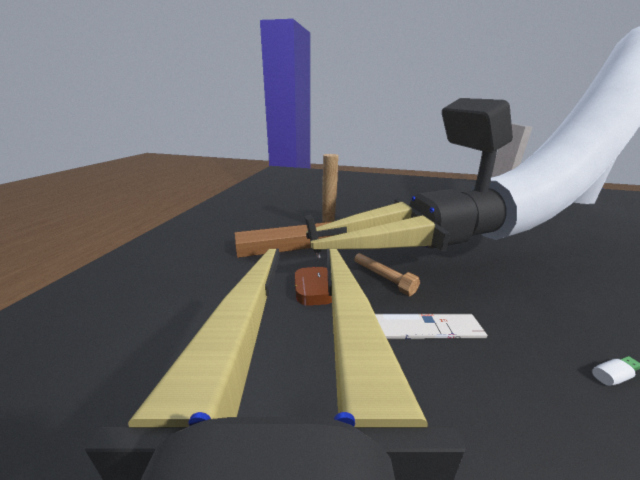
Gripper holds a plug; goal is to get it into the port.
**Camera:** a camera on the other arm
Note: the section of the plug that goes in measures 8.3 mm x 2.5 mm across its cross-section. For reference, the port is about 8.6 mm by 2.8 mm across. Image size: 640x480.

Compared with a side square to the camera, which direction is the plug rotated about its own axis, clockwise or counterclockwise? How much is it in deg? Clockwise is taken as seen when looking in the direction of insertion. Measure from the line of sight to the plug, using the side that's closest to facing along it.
Unclear from this view: somewhere between 17° clockwise and 36° counterclockwise. A closer look or another angle would help.
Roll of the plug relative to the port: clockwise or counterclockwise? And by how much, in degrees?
Unclear from this view: somewhere between 26° clockwise and 27° counterclockwise. I'd look again from closer, or from another side.
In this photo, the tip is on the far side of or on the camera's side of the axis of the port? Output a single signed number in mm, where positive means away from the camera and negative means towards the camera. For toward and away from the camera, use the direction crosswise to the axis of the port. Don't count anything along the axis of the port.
-0.2
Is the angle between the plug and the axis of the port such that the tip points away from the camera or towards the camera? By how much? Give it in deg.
3° towards
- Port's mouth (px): [318, 274]
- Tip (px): [318, 256]
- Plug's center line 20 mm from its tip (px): [314, 238]
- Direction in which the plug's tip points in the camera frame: [0.21, 0.90, 0.39]
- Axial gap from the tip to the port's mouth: 22.7 mm
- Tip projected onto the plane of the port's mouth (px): [318, 274]
